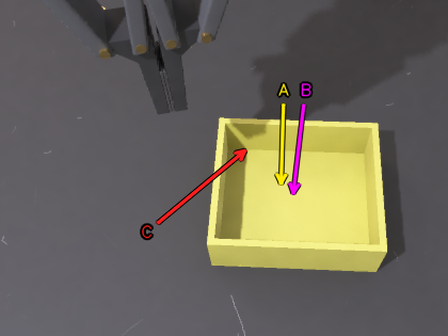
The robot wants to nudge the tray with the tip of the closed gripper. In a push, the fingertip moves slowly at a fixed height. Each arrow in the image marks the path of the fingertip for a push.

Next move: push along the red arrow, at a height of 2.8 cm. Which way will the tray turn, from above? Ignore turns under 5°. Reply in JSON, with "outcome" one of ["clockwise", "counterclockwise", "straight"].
{"outcome": "clockwise"}
